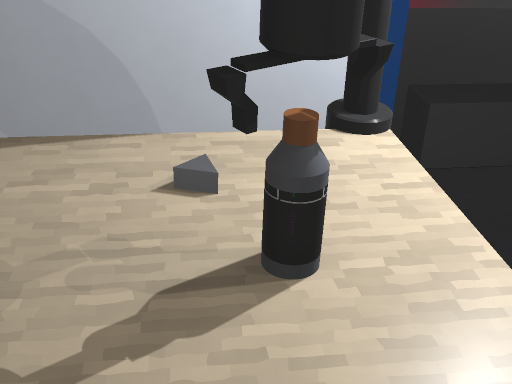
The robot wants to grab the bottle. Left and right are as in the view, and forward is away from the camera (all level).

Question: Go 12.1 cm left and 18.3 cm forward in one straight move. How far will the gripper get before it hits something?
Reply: All the way
